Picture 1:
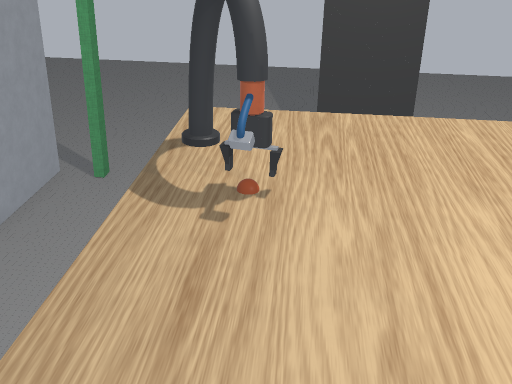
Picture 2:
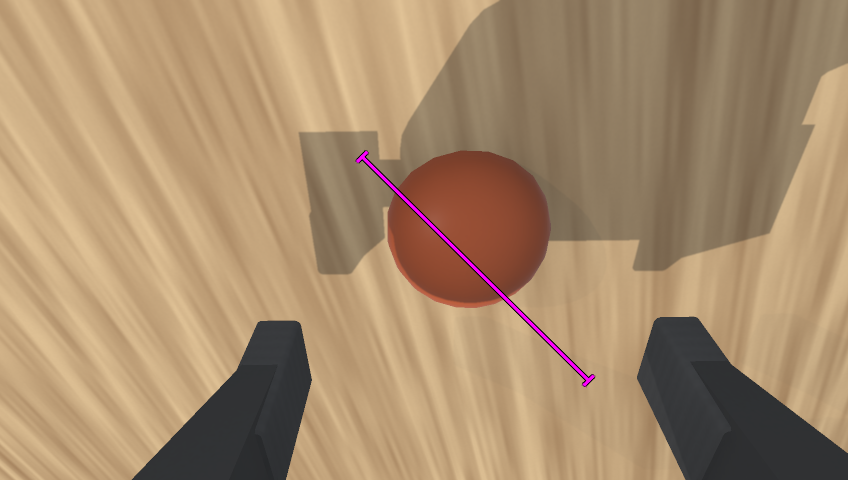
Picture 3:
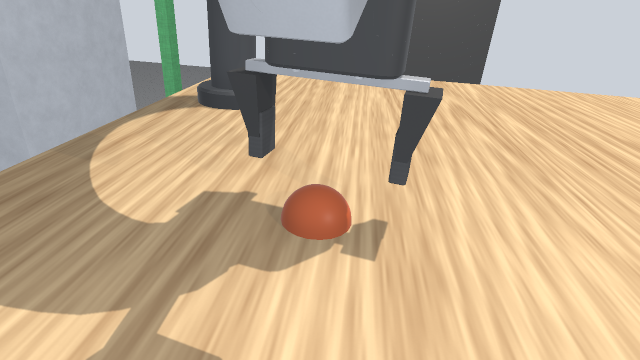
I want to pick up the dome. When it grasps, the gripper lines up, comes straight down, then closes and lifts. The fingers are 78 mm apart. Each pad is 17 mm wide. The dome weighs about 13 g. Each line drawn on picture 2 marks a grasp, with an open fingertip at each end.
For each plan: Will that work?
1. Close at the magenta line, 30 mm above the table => No
